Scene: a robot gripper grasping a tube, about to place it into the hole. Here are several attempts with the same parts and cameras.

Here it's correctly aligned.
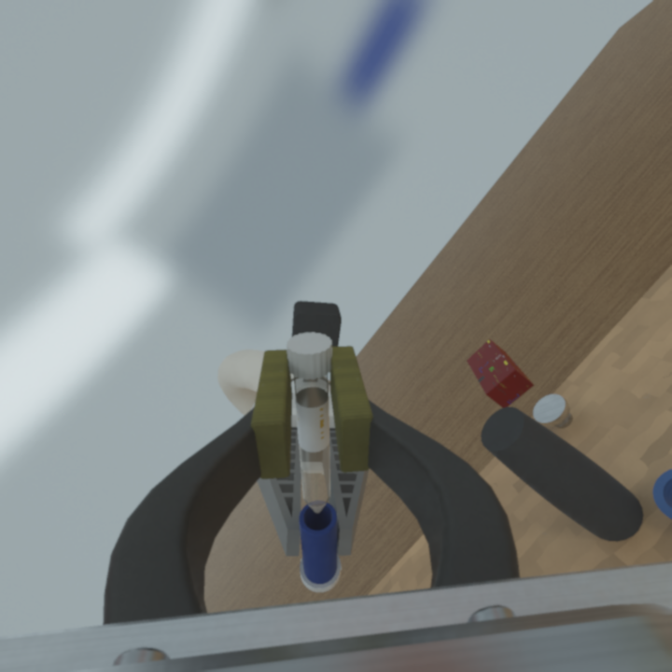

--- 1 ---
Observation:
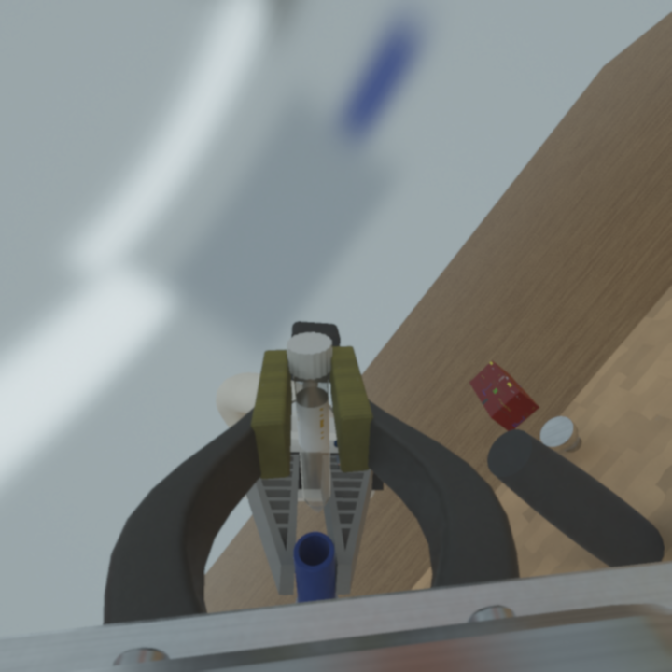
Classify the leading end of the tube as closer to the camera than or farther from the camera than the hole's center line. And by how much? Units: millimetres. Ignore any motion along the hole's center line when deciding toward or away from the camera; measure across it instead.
11.2 mm farther
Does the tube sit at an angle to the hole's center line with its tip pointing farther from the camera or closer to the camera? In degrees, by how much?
4 deg farther
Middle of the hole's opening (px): [313, 550]
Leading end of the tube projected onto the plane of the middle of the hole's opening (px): [318, 520]
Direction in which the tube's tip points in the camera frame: [0.01, 0.88, 0.47]

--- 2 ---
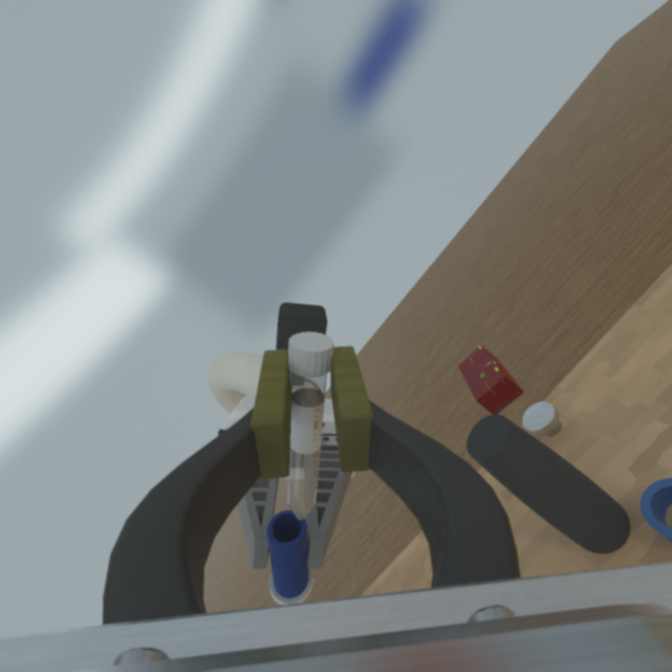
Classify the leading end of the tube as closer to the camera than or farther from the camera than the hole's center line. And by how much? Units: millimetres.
1.8 mm farther
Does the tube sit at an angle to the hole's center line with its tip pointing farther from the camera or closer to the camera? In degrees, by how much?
2 deg closer
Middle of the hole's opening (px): [286, 527]
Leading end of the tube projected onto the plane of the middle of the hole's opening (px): [300, 520]
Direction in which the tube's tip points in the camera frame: [-0.09, 0.90, 0.42]

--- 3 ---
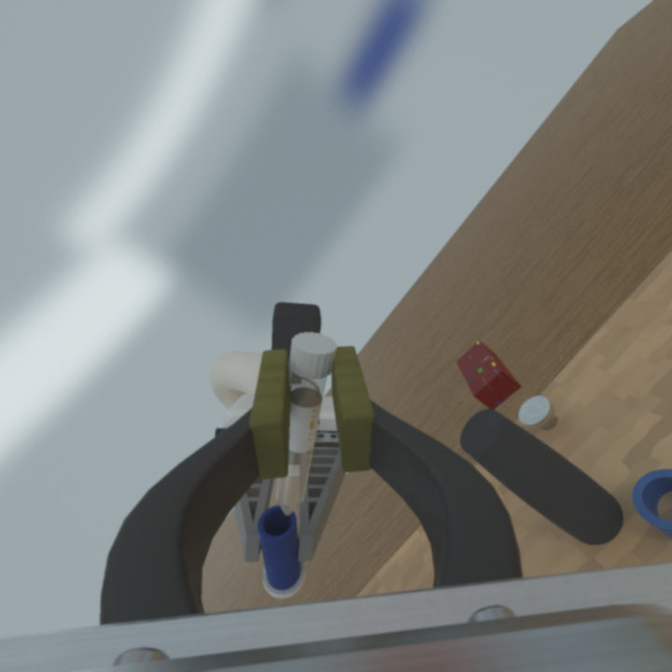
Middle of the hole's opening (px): [277, 521]
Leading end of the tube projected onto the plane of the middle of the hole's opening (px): [288, 519]
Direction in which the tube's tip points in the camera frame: [-0.17, 0.88, 0.44]
